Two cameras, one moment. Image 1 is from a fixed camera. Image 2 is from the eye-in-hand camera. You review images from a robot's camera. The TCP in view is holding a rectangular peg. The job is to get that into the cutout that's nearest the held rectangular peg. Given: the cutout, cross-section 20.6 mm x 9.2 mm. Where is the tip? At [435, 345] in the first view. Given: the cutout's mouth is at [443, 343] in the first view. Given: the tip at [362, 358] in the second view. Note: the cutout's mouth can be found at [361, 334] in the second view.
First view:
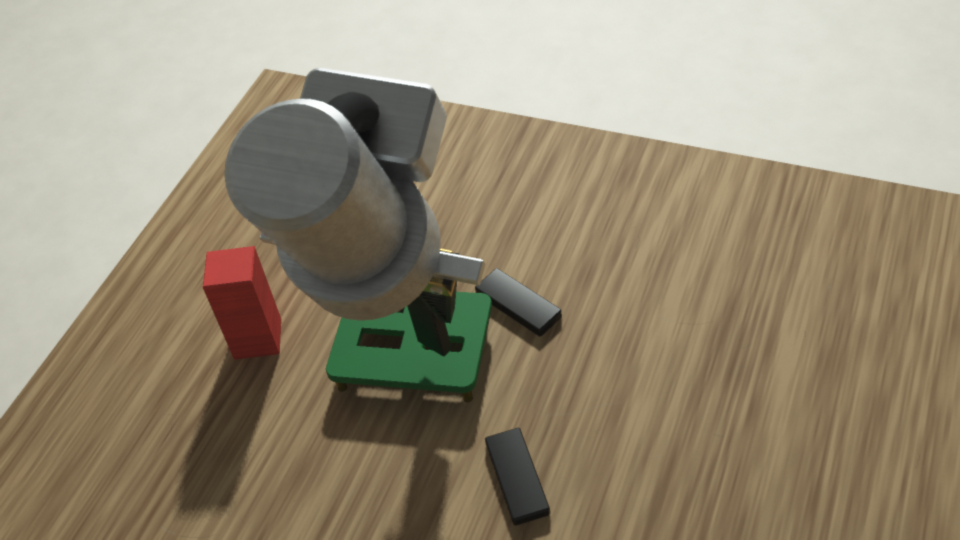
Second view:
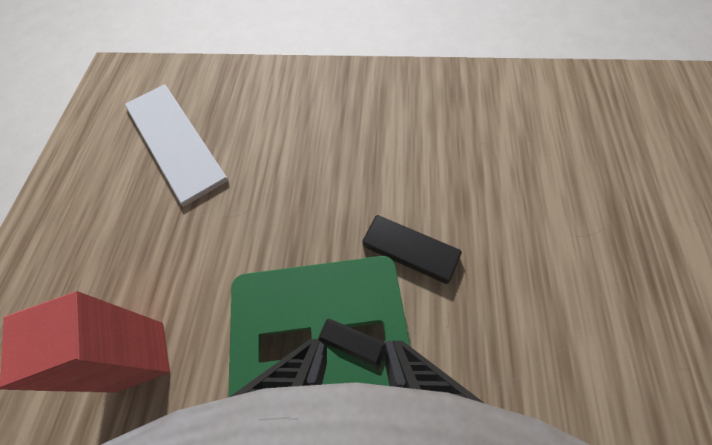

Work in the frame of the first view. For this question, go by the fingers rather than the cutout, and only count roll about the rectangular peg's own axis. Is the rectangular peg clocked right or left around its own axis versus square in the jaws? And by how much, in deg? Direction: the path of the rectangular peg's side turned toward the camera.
22.3 degrees left
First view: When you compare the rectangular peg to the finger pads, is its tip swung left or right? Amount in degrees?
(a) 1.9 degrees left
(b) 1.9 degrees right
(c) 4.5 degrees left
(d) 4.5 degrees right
d
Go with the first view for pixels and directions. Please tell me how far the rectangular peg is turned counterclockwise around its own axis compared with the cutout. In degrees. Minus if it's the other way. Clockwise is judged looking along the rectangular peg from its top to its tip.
-30.3
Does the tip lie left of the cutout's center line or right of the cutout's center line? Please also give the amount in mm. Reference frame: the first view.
4 mm left
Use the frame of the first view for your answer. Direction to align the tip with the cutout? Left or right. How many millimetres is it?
4 mm right
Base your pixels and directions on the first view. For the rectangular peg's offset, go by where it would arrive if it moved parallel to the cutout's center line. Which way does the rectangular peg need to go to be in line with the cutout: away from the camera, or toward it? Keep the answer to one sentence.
It needs to go away from the camera.
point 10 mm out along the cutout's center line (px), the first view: [440, 330]
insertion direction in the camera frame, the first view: [0.10, 0.65, 0.75]
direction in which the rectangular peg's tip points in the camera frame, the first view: [0.14, 0.66, 0.74]
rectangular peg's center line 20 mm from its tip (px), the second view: [358, 352]
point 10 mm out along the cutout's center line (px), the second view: [360, 330]
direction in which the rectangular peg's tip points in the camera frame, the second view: [0.10, 0.44, 0.89]
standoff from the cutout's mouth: 12 mm
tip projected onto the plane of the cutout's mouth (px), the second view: [362, 361]
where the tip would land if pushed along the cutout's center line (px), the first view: [438, 359]
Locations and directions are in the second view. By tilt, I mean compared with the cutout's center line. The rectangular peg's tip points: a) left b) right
b
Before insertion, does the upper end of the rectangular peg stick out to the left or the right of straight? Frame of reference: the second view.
left
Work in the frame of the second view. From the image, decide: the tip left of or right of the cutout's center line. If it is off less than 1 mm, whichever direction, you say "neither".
neither
